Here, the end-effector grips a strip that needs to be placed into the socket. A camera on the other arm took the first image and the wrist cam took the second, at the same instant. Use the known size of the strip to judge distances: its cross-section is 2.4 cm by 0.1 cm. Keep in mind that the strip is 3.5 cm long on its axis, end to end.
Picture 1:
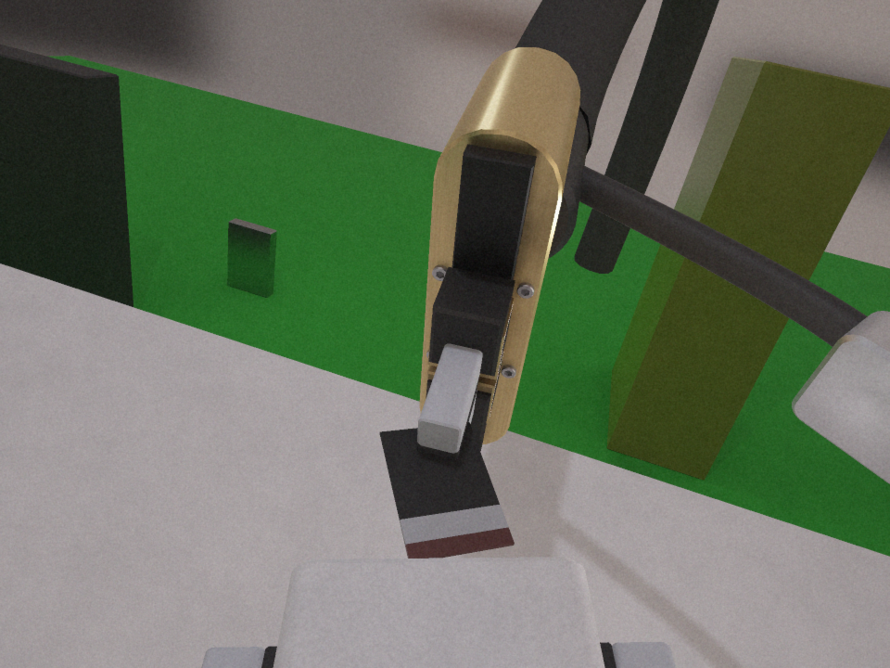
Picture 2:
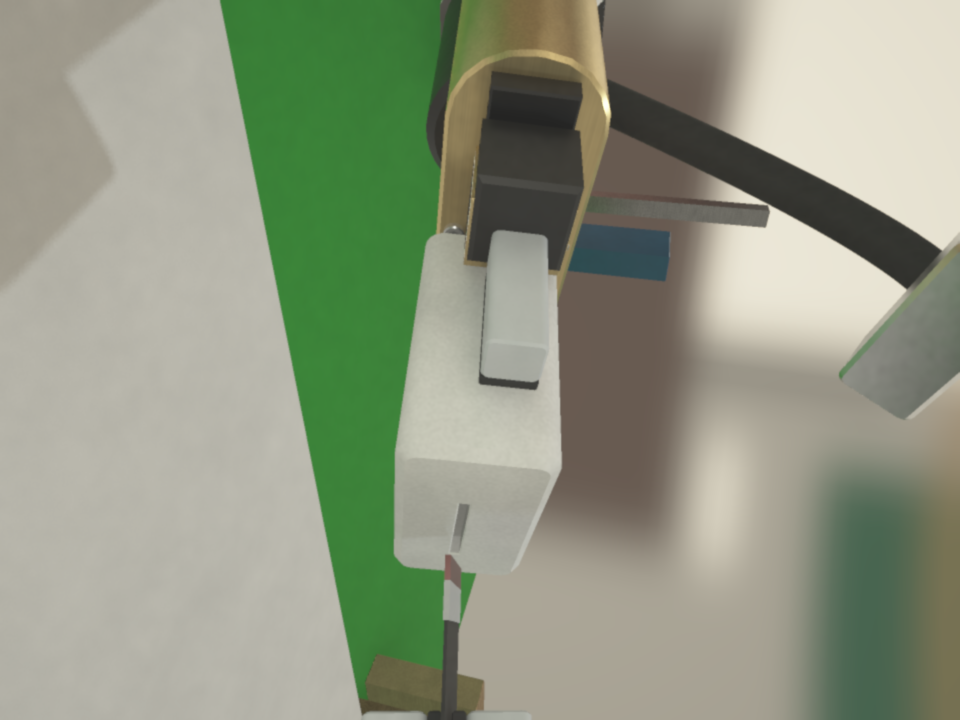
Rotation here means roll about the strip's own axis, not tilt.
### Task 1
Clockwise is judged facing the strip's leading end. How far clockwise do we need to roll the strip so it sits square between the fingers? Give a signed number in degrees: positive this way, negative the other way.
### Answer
-5
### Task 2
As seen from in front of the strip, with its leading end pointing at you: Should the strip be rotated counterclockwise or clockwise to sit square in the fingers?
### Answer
Counterclockwise
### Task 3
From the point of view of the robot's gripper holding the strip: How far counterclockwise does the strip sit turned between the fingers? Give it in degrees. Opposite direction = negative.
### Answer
5
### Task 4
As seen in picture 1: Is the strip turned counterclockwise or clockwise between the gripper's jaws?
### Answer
Clockwise
